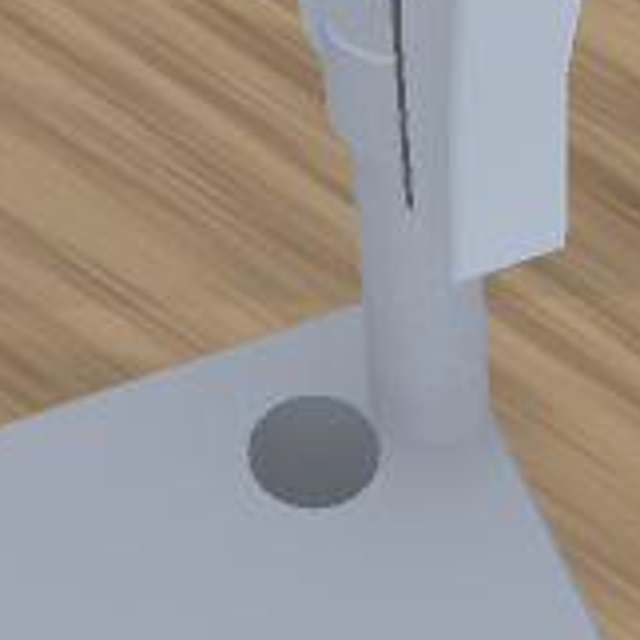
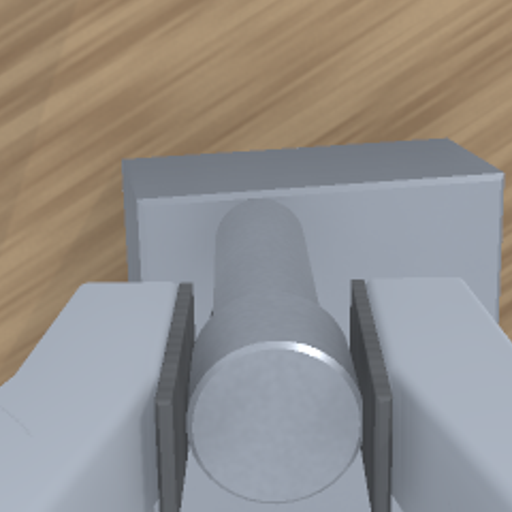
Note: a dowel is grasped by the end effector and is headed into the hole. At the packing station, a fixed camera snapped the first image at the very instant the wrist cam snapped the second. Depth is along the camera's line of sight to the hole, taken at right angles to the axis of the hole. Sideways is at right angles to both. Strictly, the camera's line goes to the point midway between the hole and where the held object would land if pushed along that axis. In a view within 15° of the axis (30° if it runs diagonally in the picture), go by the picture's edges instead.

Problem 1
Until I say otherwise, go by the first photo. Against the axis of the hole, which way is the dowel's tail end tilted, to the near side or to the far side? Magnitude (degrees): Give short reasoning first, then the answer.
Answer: Tip at (430, 410)
20 mm back along its center line: (421, 266)
If it were straight, that would be at (434, 293)
The difference has a component of 28.5 px to the far side
At about 9.05 px/mm, that's 28.5 / 9.05 = 3.1 mm
Its tail end leans asin(3.1 / 20) = 9° that way, so its tip points to the near side
Final answer: 9 degrees to the far side
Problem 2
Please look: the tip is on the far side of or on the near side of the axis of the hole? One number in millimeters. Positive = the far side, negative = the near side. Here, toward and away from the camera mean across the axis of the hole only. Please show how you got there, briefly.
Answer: The first photo: tip at (430, 410), hole at (313, 451)
The second photo: tip at (259, 238), hole at (257, 323)
Let g be the gap along the axis, d the offset away from the first photo's camera, and s the offset to the right in the first photo
s ≈ 11.0 mm
In the first photo it looks 3.9 mm out along the axis: 0.53 g + 0.85 d - 0.02 s = 3.9
In the second photo it looks -9.3 mm out along the axis: 0.4 g - 0.69 d - 0.61 s = -9.3
Solving: g = 0.9 mm, d = 4.3 mm
Final answer: 4.3
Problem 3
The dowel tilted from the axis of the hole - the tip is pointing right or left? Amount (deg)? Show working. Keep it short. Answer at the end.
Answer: Tip at (430, 410)
20 mm back along its center line: (421, 266)
If it were straight, that would be at (434, 293)
The difference has a component of 13.7 px left
At about 10.8 px/mm, that's 13.7 / 10.8 = 1.3 mm
Its tail end leans asin(1.3 / 20) = 4° that way, so its tip points right
Final answer: 4 degrees right
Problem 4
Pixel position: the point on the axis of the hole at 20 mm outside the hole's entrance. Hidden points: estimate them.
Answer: (314, 336)
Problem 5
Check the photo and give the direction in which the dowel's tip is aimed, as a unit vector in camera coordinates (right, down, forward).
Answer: [0.10, 0.61, 0.79]
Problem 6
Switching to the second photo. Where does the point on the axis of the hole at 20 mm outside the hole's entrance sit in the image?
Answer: (290, 383)
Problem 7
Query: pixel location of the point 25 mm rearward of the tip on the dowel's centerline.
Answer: (265, 306)
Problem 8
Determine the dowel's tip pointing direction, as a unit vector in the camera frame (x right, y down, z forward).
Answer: [-0.05, -0.30, 0.95]
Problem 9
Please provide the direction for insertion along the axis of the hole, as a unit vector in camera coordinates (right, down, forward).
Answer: [-0.22, -0.29, 0.93]
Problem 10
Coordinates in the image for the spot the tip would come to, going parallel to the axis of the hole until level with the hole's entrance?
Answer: (258, 236)
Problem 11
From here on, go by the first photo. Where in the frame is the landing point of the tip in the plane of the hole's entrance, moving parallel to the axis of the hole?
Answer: (430, 415)
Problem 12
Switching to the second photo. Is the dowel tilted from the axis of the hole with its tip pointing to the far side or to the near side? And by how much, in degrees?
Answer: 5 degrees to the far side
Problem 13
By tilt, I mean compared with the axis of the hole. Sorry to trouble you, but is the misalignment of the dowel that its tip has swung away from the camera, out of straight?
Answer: Yes
